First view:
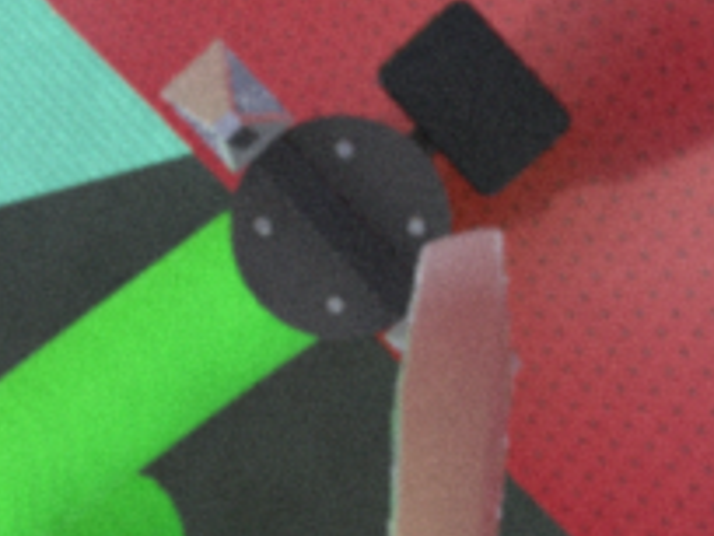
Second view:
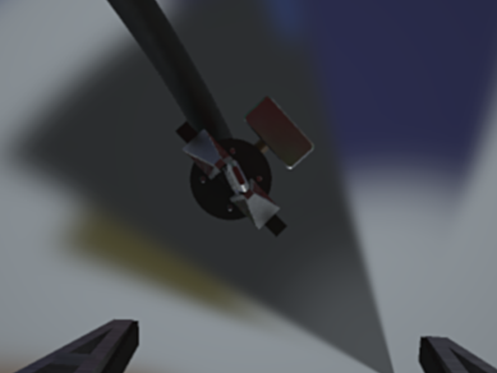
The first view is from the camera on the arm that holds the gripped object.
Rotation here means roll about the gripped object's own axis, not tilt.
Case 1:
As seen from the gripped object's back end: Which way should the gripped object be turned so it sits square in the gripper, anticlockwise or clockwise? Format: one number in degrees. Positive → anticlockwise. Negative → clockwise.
-16.8

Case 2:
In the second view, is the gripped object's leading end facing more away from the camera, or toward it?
Toward

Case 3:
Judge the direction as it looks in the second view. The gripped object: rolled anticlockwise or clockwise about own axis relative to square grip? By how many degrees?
Clockwise, 16.8°

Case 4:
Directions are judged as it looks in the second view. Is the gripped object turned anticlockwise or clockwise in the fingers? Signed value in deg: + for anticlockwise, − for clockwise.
-16.8
